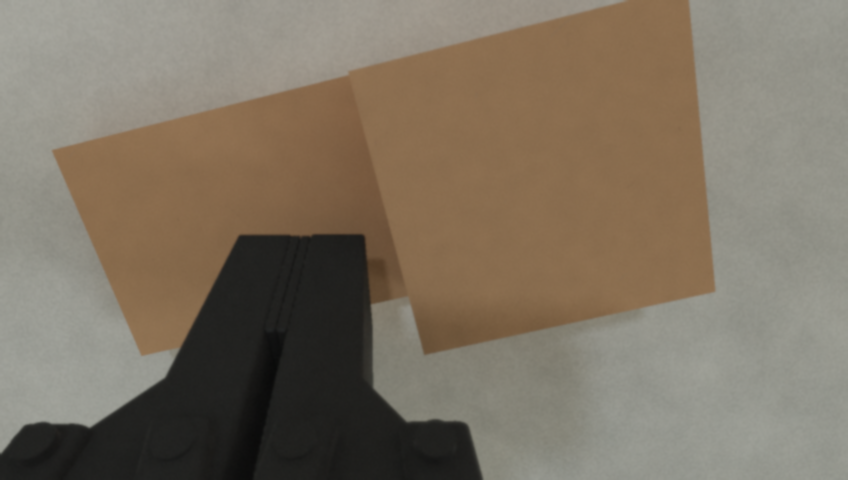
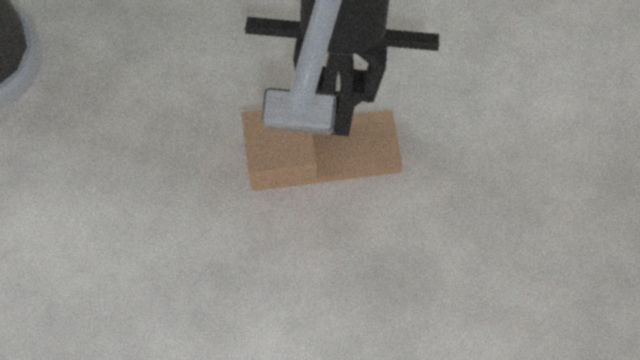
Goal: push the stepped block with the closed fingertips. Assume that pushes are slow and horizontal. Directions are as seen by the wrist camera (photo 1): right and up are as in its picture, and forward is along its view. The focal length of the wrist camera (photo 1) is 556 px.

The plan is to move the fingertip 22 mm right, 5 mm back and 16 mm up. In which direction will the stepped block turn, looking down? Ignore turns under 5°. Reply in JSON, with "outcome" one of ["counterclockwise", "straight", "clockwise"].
{"outcome": "straight"}

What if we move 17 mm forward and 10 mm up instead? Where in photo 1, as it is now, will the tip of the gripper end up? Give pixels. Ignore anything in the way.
(326, 232)
